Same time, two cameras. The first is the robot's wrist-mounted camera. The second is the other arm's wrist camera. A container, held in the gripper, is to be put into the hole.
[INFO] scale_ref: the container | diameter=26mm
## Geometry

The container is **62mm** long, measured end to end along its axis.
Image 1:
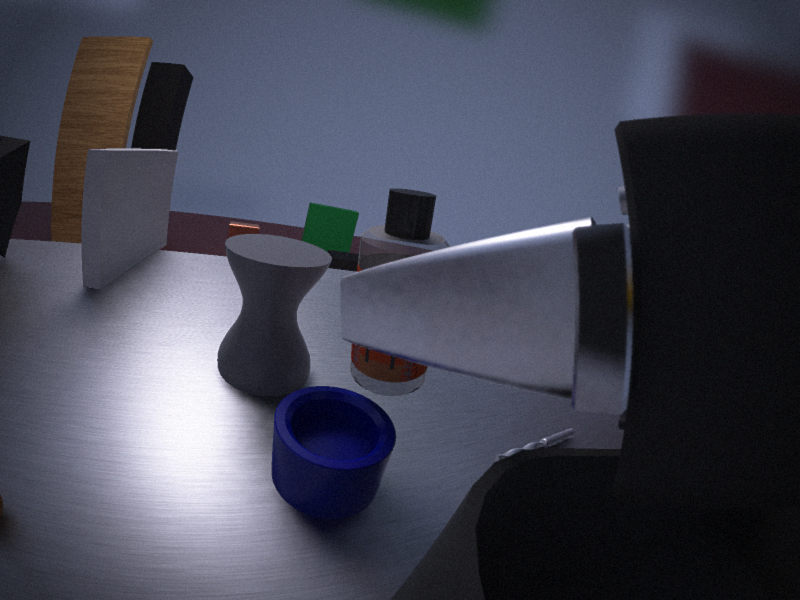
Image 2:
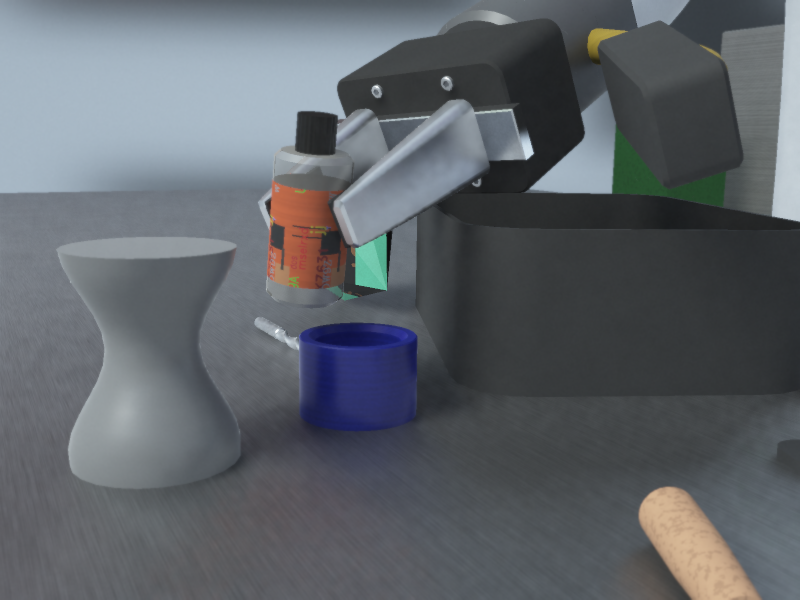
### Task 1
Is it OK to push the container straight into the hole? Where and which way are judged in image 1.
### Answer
No. Tilt the container's upper end 8 degrees to the right and 6 degrees away from the viewer, pivoting on its leading end. Shift the container 12.1 mm to the left and 19.6 mm toward the viewer. Then slide it straight in.
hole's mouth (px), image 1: (336,422)
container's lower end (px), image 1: (387,375)
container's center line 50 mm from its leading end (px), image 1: (407,232)
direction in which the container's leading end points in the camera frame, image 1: [-0.14, 0.89, 0.43]
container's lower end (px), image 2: (304,297)
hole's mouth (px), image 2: (358,334)
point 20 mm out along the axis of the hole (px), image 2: (358,274)
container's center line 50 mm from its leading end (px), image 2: (315,150)
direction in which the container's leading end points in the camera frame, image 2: [-0.10, 0.94, 0.32]
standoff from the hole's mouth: 9.9 mm
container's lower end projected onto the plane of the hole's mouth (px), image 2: (304,325)
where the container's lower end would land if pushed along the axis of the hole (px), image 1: (380,397)
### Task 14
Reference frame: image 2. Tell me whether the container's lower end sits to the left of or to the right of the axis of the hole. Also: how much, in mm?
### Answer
left, 18.0 mm
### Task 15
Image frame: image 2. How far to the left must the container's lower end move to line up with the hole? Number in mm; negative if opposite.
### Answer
-18.0
